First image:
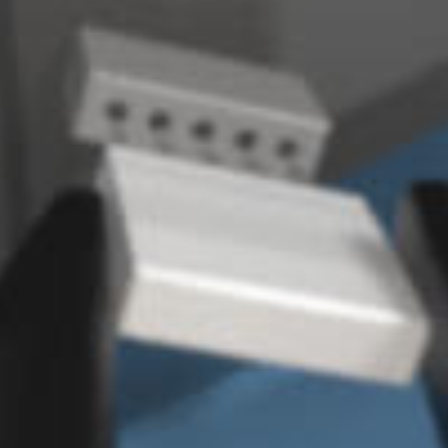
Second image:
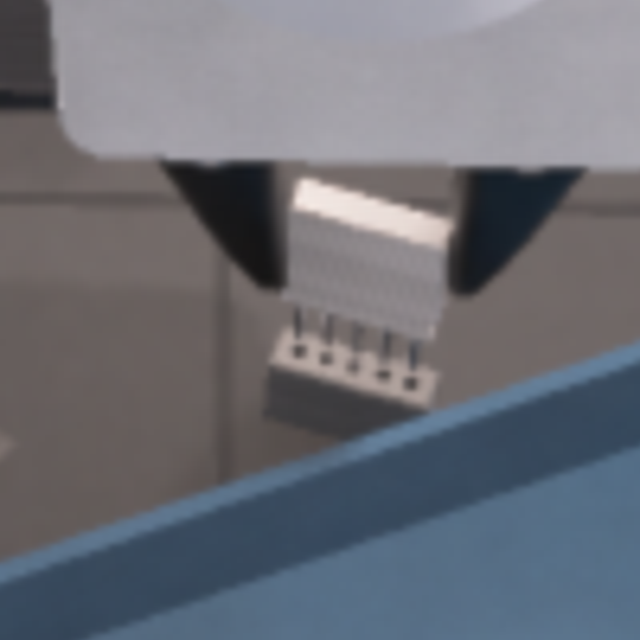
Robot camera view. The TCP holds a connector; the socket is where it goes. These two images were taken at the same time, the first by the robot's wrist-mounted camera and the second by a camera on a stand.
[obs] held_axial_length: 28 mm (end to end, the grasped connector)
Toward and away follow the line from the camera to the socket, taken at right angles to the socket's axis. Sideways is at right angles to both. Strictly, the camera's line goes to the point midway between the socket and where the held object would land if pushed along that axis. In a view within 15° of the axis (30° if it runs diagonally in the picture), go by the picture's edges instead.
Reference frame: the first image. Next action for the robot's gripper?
It's lined up and straight, so slide it straight in.
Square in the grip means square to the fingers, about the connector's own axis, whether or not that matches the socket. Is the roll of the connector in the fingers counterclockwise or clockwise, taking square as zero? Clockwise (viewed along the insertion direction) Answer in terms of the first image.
Clockwise
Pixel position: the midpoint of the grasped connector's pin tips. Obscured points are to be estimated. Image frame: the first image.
(207, 150)
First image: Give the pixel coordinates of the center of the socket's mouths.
(203, 132)
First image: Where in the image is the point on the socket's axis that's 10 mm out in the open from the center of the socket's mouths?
(223, 184)
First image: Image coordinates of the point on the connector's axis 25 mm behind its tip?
(271, 309)
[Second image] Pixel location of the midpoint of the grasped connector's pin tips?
(355, 350)
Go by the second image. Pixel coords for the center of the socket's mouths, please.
(354, 367)
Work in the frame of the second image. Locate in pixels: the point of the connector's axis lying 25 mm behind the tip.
(370, 227)
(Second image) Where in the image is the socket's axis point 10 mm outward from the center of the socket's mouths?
(360, 318)
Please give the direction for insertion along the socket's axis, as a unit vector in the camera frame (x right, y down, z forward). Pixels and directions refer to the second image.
[0.01, 0.58, 0.81]
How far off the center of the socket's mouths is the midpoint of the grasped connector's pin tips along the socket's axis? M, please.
0.0035 m
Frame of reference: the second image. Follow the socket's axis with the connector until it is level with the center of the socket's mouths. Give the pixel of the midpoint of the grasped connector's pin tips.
(353, 367)
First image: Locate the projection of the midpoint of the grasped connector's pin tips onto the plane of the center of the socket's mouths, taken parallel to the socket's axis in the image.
(201, 133)
